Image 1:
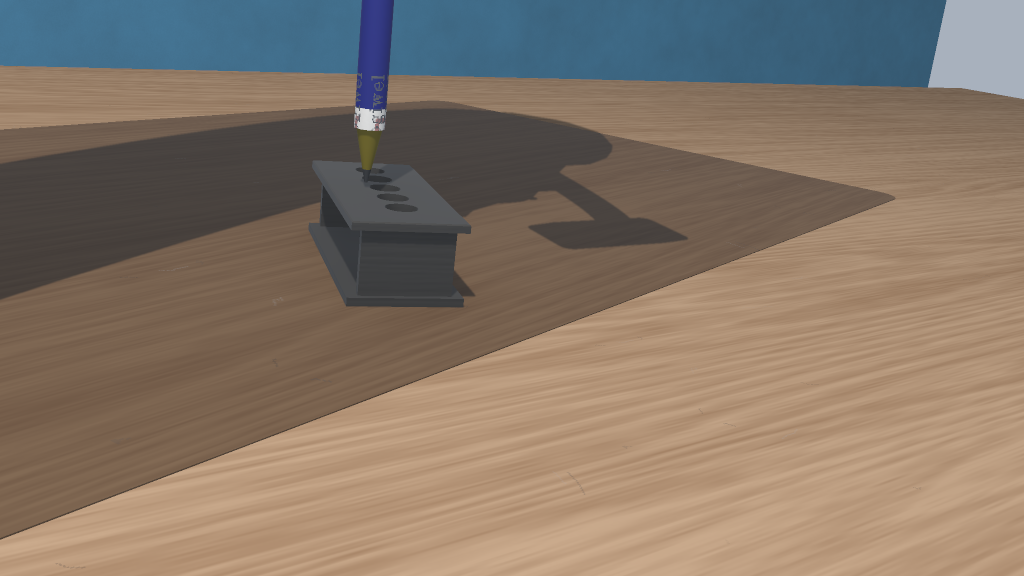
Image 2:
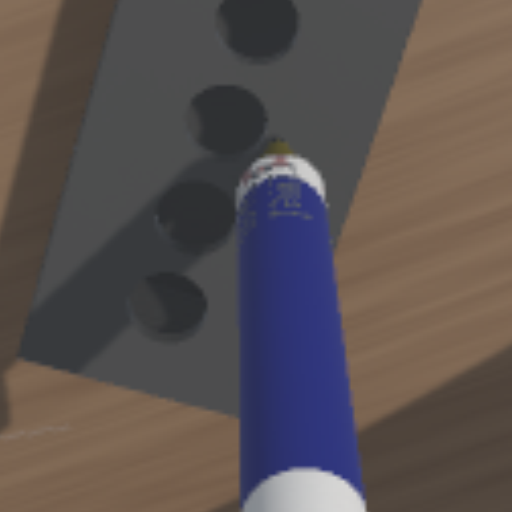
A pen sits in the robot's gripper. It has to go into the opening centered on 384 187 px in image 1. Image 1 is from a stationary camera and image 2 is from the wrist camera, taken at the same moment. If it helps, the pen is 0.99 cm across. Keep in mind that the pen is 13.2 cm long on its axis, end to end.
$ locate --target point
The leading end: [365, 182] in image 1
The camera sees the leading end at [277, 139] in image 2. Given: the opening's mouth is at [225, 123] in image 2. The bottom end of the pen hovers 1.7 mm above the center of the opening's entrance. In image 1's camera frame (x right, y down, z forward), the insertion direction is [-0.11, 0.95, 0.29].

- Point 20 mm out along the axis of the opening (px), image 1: [389, 127]
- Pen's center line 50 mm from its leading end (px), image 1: [376, 26]
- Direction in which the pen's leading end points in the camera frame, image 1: [-0.11, 0.94, 0.31]
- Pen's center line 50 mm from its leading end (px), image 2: [289, 319]
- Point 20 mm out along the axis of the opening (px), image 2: [222, 187]
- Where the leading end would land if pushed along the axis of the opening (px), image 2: [277, 134]
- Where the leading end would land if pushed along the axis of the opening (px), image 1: [365, 187]
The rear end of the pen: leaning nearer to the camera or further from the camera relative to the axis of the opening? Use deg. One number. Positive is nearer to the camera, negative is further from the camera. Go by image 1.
1
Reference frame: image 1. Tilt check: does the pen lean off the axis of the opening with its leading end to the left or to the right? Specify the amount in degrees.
0 degrees
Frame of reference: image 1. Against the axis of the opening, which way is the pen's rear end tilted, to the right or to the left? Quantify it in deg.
0 degrees
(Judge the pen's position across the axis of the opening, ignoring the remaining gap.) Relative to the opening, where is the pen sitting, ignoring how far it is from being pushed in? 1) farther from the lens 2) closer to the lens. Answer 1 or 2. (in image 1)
2
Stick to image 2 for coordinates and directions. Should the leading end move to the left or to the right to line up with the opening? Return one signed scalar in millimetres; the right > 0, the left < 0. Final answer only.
-6.4
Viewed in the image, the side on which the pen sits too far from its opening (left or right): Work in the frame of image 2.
Right
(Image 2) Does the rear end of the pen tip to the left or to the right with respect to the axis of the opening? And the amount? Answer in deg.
Right, 1 degree
